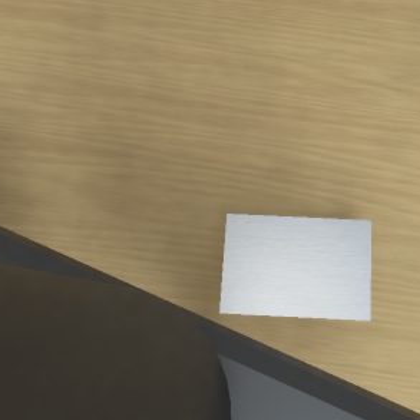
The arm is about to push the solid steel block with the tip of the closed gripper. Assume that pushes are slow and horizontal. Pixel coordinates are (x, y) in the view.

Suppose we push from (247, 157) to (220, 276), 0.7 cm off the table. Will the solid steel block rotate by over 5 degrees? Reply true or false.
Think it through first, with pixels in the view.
In the view, it goes mostly down.
The center of mass is at (295, 268).
The push's line passes left of the center of mass.
Pushing down, left of the center of mass, turns it counterclockwise.
Answer: true
